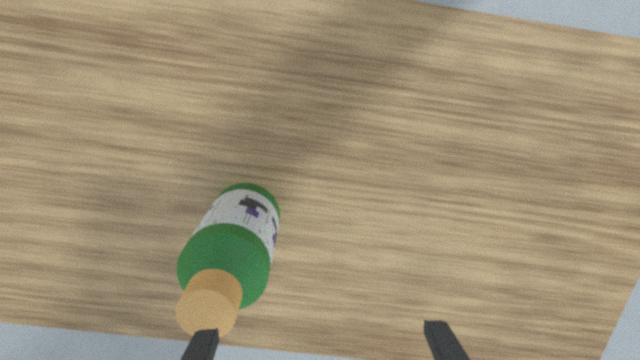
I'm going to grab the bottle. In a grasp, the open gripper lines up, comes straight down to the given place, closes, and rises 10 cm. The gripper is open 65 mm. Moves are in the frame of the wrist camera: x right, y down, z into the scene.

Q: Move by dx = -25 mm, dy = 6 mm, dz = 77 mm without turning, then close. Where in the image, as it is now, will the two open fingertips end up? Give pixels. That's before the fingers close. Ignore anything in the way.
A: (210, 285) and (334, 280)

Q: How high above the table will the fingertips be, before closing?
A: 96 mm

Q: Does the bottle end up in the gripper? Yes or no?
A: No

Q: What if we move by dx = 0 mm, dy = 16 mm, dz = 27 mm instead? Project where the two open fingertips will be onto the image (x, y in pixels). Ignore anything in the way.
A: (237, 346) and (404, 340)

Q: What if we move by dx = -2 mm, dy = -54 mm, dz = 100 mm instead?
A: (261, 170) and (372, 166)

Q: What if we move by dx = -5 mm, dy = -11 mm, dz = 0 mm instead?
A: (202, 299) and (407, 291)

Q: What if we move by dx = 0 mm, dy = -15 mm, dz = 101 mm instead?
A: (265, 236) and (376, 232)
